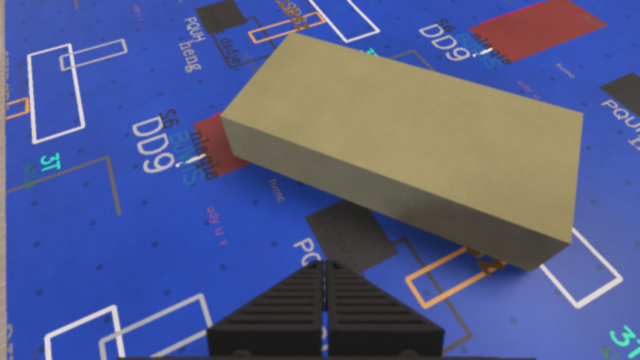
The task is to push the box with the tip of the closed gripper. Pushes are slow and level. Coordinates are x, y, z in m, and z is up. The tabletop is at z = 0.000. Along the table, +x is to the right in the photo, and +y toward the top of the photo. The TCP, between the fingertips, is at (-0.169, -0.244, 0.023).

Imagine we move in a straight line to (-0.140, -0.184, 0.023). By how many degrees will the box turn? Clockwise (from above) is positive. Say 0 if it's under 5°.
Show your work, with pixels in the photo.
The push goes from (324, 266) to (389, 134).
In the photo, it goes mostly up.
The center of mass is at (395, 136). Projected to the push's height, it's at (398, 122).
The push's line passes through the center of mass.
Pushing up, through the center of mass, slides it with almost no turn.
Answer: 0
